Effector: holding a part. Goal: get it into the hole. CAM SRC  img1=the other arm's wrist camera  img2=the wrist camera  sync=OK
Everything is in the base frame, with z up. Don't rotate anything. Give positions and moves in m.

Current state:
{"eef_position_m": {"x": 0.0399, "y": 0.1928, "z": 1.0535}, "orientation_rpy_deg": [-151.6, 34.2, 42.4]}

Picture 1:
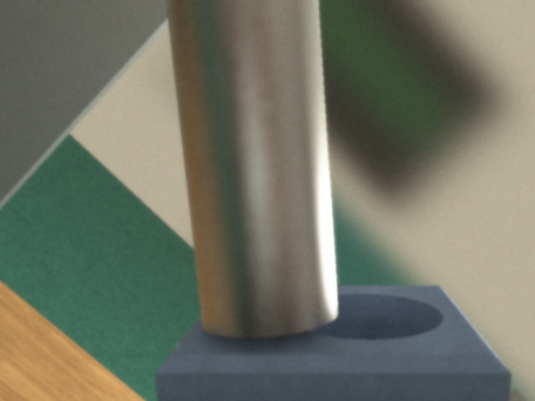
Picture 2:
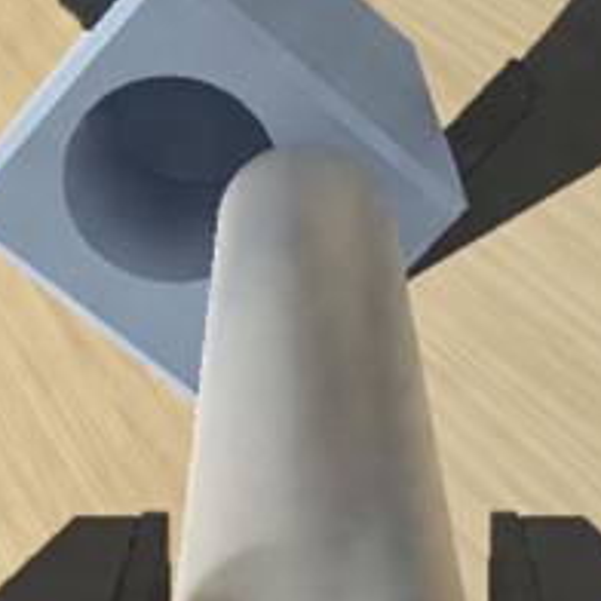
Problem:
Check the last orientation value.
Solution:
[-151.6, 34.2, 42.4]
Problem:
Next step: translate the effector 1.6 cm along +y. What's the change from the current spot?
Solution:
{"x": 0.0000, "y": 0.0160, "z": 0.0000}
